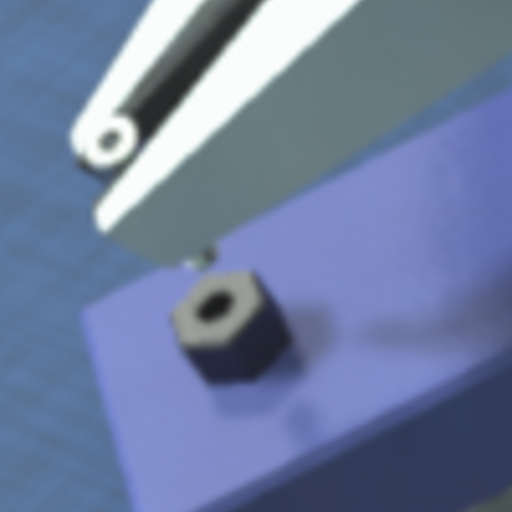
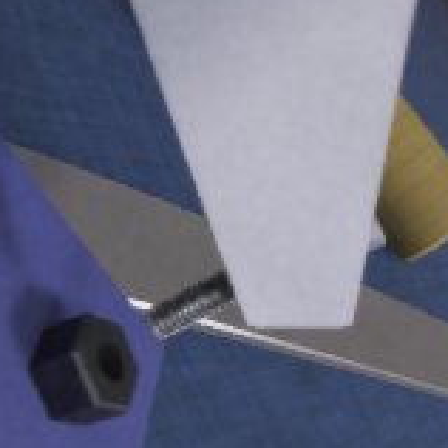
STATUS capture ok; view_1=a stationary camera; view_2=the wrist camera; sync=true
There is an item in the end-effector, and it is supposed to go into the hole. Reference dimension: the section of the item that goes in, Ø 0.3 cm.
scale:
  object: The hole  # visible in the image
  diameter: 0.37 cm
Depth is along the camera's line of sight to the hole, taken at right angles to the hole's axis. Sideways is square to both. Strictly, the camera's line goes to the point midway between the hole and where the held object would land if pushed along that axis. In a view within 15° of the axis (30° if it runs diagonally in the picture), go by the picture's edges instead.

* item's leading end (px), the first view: [204, 256]
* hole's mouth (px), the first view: [215, 306]
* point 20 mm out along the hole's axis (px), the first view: [104, 154]
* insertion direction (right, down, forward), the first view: [0.32, 0.61, 0.72]
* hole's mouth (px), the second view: [110, 361]
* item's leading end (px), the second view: [154, 324]
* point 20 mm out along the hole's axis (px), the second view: [326, 290]
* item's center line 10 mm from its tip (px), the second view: [263, 268]
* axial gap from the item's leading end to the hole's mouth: 6 mm
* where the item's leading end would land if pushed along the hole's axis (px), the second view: [99, 345]
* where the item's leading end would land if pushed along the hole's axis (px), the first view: [235, 299]
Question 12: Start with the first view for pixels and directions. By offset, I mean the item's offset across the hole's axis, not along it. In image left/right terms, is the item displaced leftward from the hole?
No
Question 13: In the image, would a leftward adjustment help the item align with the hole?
Yes
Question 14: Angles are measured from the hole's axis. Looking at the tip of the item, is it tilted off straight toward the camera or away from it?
Away
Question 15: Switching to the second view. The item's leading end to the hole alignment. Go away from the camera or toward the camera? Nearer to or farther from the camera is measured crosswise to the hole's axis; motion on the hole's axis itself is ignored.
away
